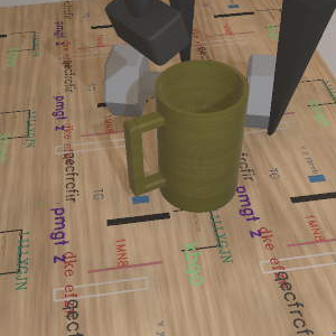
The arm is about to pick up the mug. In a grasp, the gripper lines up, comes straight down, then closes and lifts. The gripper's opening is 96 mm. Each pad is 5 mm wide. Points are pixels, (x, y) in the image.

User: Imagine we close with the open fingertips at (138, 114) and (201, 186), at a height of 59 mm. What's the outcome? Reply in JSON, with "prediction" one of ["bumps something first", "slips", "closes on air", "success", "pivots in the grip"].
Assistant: {"prediction": "success"}
